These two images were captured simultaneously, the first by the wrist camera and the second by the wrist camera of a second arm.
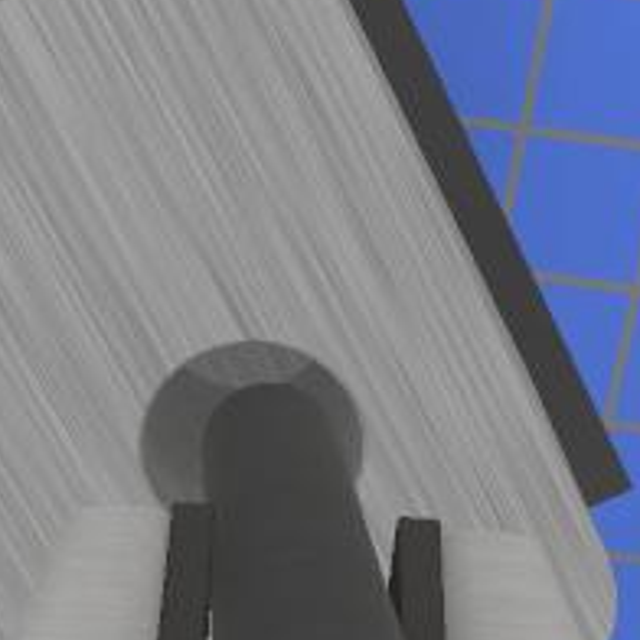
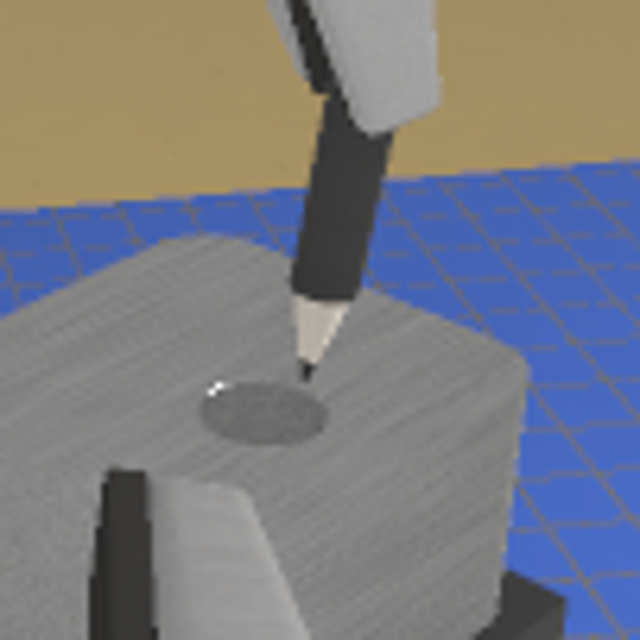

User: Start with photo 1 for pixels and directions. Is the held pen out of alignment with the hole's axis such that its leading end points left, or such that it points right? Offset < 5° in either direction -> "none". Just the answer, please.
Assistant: none
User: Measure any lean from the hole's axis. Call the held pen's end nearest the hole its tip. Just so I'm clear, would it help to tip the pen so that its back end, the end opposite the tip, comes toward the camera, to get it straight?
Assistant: No
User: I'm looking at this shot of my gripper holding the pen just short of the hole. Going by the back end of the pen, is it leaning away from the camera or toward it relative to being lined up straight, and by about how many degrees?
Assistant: Toward the camera, 6.7°
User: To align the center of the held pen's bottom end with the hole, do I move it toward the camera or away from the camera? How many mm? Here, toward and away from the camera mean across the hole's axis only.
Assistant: Away, 5.4 mm
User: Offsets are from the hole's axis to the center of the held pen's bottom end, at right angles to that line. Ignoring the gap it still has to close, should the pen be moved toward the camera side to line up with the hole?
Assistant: No
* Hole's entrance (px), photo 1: [252, 449]
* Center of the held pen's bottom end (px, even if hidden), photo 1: [260, 400]
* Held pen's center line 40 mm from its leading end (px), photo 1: [293, 574]
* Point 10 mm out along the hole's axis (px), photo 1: [254, 501]
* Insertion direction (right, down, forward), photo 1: [-0.01, -0.35, 0.94]
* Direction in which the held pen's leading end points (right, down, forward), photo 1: [-0.03, -0.23, 0.97]
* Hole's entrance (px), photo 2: [262, 411]
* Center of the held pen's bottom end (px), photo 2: [304, 380]
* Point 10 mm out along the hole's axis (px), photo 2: [266, 346]
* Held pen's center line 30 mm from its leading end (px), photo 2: [347, 173]
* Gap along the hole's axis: 4.1 mm
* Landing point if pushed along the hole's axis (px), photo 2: [302, 406]
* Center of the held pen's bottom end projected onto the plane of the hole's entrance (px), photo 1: [259, 381]
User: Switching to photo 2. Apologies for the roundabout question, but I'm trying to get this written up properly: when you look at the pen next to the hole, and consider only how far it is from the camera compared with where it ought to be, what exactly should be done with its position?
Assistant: Move it closer to the camera
